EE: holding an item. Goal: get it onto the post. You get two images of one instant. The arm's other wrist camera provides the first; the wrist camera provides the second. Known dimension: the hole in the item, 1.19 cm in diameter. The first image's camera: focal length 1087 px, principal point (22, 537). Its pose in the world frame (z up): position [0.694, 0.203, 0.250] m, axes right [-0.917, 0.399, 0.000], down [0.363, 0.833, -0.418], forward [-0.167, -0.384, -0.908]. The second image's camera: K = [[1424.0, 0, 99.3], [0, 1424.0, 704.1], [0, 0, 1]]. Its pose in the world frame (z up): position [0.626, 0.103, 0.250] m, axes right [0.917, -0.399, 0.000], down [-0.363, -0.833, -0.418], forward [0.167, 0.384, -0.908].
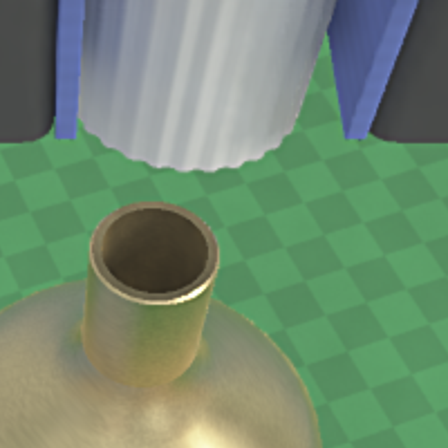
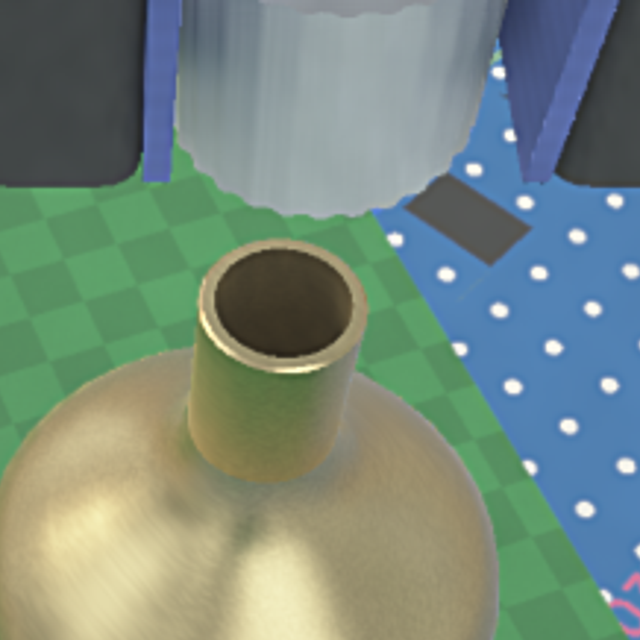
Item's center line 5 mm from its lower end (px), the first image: (195, 20)
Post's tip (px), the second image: (283, 302)
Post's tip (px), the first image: (154, 250)
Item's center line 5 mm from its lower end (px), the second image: (330, 15)
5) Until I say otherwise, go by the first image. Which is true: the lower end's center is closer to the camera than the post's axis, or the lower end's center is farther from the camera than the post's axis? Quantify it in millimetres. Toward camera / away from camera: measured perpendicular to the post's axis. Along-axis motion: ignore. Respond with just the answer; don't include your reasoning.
0.2 mm farther
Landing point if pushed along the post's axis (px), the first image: (154, 247)
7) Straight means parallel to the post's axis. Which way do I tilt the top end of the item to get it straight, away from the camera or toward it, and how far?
Toward the camera, 5 degrees
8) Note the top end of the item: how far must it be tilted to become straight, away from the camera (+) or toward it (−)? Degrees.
-5°
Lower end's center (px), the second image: (321, 92)
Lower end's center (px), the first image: (181, 87)
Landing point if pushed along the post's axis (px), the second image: (284, 305)
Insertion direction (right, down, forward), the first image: [0.00, 0.42, 0.91]
